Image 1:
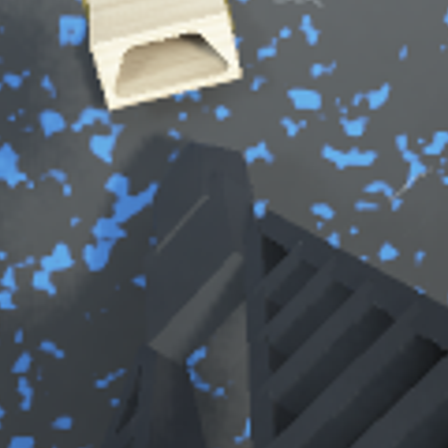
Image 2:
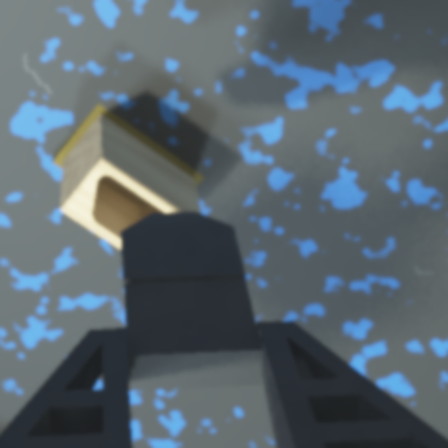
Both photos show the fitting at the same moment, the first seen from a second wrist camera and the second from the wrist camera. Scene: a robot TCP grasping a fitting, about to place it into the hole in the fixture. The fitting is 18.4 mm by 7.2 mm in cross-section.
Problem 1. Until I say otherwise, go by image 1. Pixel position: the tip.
(187, 156)
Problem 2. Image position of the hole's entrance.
(167, 63)
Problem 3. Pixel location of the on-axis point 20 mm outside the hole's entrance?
(177, 119)
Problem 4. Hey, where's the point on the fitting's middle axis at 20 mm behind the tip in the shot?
(195, 221)
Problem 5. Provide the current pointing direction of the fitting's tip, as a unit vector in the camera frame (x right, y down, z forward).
[-0.05, -0.42, 0.91]
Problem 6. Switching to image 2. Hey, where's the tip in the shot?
(173, 219)
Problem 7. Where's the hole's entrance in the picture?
(133, 219)
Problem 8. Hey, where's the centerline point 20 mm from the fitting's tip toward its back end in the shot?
(182, 283)
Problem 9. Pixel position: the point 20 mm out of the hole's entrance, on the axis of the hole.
(139, 272)
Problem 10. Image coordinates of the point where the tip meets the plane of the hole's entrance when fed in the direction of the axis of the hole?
(166, 181)
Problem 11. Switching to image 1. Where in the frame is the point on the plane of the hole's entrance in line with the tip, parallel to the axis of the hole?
(178, 111)
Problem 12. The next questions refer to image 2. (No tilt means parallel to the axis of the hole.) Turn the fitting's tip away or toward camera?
away
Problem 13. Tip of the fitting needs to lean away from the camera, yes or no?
Yes
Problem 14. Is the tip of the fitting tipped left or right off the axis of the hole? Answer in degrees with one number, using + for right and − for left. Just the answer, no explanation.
0.8
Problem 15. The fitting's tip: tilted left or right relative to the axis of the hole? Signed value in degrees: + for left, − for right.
-0.8
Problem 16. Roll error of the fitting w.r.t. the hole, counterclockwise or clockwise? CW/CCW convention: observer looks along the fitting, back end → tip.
Counterclockwise
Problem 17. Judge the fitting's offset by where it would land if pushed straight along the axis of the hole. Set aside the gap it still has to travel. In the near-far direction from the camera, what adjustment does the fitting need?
Move it farther from the camera.
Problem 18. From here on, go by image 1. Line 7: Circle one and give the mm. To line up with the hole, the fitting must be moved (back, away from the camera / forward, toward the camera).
Forward, toward the camera, 10 mm
